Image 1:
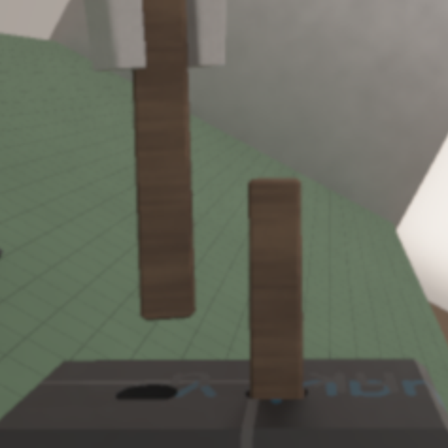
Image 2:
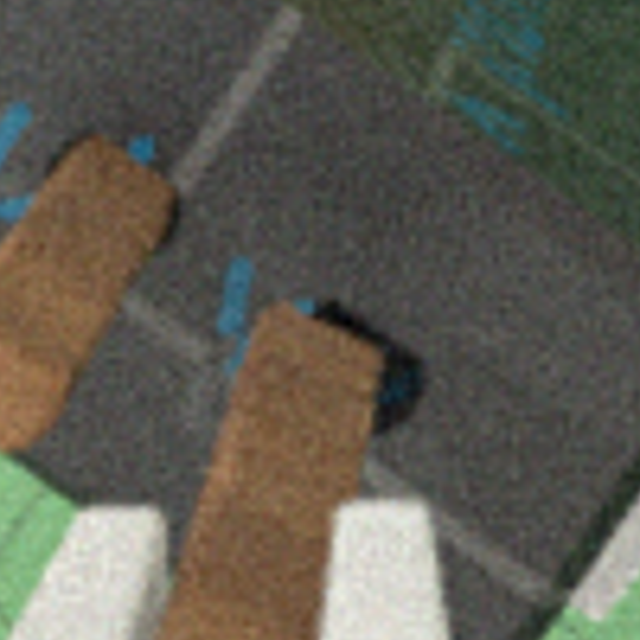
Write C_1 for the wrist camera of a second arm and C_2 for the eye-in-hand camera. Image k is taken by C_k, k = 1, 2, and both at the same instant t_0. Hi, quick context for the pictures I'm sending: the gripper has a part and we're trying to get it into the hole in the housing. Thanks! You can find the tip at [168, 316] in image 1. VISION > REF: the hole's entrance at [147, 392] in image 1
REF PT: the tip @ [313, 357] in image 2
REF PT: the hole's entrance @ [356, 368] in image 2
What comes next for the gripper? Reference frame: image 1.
Swing the part's back end 4 degrees farther from the camera, pivoting on its tip. Turn it 8 degrees clockwise, as seen from its back end. Move the part 3 mm left and 4 mm farther from the camera. Then push it straight in.
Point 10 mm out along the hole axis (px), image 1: [147, 324]
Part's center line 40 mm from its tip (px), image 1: [159, 38]
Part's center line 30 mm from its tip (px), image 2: [267, 554]
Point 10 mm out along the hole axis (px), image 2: [337, 430]
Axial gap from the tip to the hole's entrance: 12 mm
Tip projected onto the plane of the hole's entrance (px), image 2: [337, 287]
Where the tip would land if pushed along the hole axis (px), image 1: [168, 401]
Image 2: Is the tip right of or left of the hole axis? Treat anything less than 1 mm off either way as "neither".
Left
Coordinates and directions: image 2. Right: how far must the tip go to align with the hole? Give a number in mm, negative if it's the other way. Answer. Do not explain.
3
